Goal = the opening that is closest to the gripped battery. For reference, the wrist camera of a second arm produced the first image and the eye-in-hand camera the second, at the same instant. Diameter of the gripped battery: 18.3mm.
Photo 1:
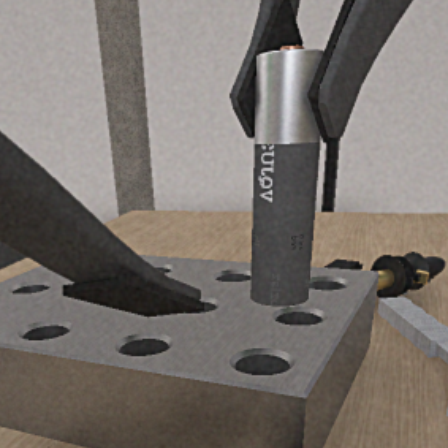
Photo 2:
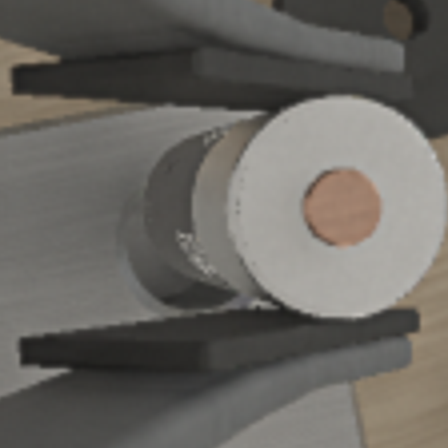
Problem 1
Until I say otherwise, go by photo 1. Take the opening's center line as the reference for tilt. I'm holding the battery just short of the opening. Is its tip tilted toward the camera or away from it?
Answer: Toward the camera.
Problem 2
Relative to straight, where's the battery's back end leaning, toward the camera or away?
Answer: It's leaning away from the camera.
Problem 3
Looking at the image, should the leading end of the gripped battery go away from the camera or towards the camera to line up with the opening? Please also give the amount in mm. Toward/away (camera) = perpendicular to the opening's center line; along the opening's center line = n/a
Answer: Away, 0.8 mm
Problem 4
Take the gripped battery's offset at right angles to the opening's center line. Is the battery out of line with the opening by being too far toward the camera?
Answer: Yes
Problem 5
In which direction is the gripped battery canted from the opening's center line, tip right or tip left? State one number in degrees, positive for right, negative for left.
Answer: -1
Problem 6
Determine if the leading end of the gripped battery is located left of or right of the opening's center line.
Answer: Right
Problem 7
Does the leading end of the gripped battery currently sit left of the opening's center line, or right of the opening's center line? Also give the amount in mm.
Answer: Right, 5.0 mm
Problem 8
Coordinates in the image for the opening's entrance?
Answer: [262, 361]
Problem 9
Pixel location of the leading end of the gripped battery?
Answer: [279, 298]
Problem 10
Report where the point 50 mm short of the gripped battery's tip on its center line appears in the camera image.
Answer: [288, 118]
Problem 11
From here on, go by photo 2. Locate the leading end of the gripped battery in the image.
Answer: [217, 207]
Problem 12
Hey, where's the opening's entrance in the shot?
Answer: [197, 243]
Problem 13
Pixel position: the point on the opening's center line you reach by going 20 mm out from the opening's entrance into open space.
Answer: [226, 245]
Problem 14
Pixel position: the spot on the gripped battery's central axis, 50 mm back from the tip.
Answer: [301, 207]
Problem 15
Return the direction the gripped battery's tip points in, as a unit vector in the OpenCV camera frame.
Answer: [-0.24, -0.03, 0.97]
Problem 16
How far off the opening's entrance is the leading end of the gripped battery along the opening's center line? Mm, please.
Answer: 22.2 mm
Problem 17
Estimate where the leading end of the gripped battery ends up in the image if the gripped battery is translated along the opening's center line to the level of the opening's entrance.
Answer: [185, 207]
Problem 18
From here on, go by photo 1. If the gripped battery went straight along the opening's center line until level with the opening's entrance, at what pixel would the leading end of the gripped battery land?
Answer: [276, 362]
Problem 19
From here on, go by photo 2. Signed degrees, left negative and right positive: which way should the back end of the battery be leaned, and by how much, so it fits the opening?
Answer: +2°
